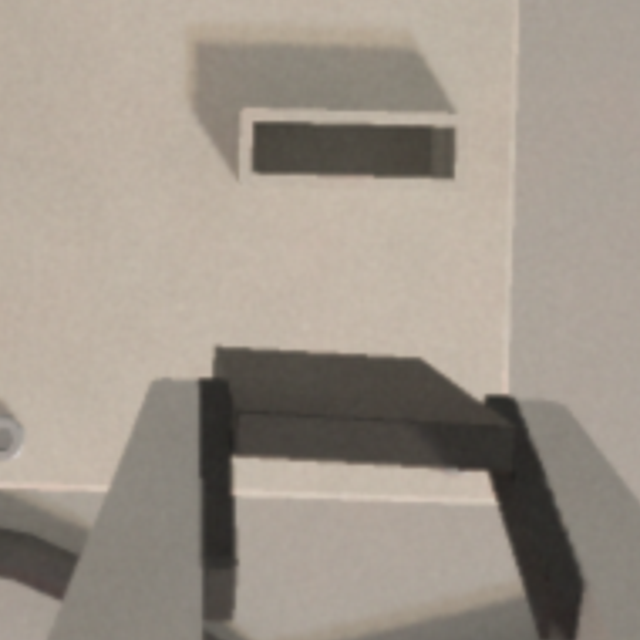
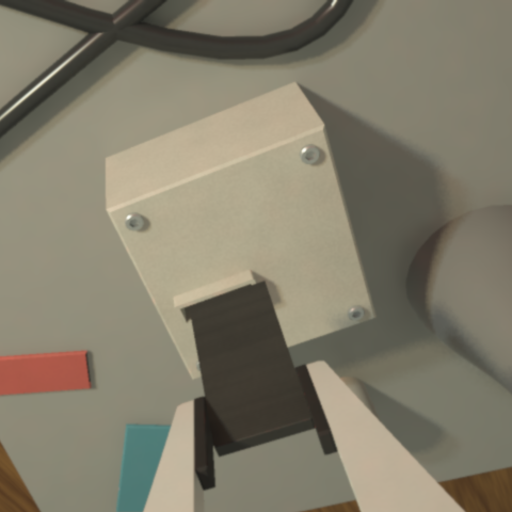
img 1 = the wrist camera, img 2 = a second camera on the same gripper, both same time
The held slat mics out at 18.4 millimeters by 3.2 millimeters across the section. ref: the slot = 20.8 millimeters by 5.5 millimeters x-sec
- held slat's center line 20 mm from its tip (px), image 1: (339, 398)
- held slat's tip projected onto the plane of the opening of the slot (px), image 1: (294, 338)
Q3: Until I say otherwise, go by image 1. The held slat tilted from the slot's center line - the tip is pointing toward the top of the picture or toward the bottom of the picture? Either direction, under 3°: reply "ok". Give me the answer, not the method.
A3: ok
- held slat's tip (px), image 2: (228, 297)
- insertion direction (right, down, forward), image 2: [-0.07, -0.58, 0.81]
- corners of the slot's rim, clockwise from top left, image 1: (252, 120), (456, 125), (455, 180), (250, 174)
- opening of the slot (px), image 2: (218, 303)
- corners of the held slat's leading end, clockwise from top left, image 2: (188, 305), (264, 279), (268, 290), (192, 315)
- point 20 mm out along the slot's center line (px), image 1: (377, 152)
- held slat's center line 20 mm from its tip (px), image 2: (243, 355)
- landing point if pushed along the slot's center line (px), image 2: (214, 242)
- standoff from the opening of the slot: 24.6 mm
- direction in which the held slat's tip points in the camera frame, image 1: [0.03, 0.01, 1.00]
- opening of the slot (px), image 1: (353, 150)
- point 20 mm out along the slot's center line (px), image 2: (229, 350)
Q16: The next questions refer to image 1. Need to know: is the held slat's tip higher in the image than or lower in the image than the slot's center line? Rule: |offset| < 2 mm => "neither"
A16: lower
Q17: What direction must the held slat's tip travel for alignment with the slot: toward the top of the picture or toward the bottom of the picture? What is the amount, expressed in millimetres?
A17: 19.2 mm up
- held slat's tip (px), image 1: (316, 369)
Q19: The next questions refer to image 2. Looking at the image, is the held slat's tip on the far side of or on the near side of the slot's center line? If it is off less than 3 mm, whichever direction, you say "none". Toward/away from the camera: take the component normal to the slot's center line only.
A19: near side
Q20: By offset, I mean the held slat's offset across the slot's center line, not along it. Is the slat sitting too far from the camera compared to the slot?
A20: No
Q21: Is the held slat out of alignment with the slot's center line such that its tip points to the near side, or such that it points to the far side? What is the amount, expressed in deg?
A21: 1° to the near side
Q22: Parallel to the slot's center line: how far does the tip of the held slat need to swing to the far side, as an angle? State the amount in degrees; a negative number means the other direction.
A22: 1
